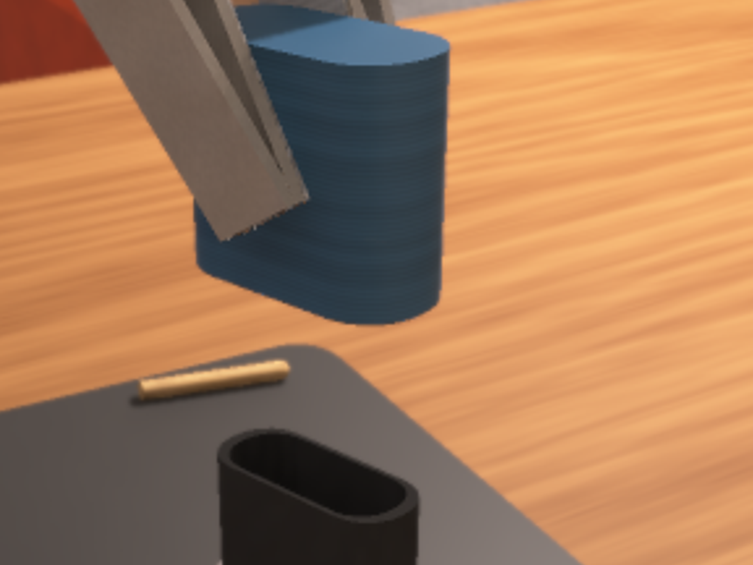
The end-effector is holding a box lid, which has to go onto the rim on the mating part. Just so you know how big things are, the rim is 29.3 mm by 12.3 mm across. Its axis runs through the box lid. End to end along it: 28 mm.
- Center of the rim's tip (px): [315, 473]
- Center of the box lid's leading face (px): [314, 279]
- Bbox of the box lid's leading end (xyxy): [196, 238, 440, 326]
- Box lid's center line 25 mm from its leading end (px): [313, 61]
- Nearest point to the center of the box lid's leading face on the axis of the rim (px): [314, 279]
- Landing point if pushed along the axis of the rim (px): [315, 473]
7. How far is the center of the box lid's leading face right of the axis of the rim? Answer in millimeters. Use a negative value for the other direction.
0.0
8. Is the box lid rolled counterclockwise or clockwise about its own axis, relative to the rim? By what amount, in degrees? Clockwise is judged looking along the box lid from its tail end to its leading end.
0 degrees
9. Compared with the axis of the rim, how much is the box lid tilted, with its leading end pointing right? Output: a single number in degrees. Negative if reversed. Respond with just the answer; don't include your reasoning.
0
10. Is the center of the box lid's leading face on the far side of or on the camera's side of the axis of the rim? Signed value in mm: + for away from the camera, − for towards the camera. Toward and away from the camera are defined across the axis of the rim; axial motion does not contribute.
0.0
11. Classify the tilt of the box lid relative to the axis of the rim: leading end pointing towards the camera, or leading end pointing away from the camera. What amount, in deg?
0 degrees
